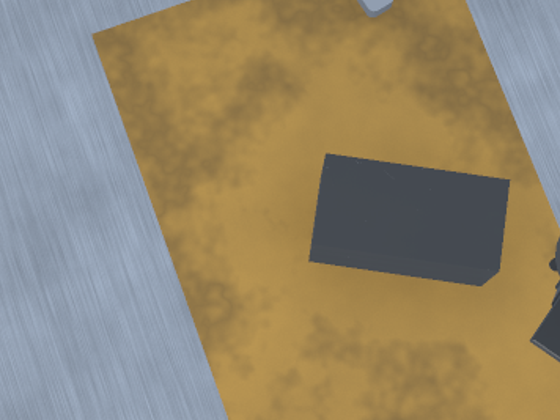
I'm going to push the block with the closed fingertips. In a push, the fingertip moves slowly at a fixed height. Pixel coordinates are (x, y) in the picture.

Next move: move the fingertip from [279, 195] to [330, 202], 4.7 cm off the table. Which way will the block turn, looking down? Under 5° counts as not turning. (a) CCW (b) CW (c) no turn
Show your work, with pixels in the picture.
In the picture, it goes mostly right.
The center of mass is at [405, 222]. Projected to the push's height, it's at [409, 215].
The push's line passes through the center of mass.
Pushing right, through the center of mass, slides it with almost no turn.
Answer: c
